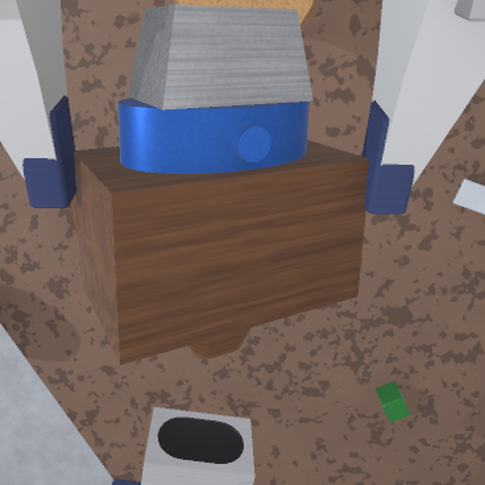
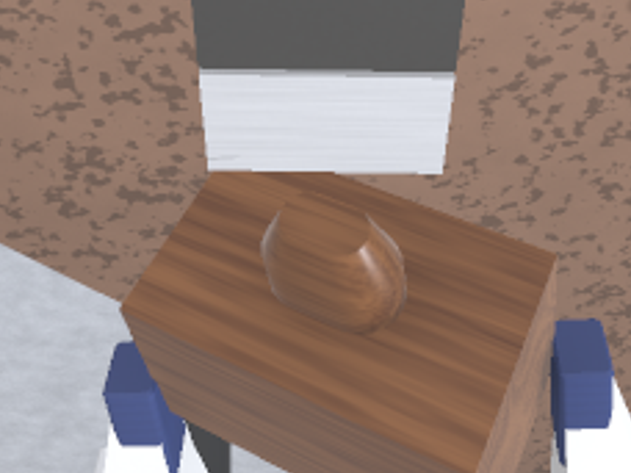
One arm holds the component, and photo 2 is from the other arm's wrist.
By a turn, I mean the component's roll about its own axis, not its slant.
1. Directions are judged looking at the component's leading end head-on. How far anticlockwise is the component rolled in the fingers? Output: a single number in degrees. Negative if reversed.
-27
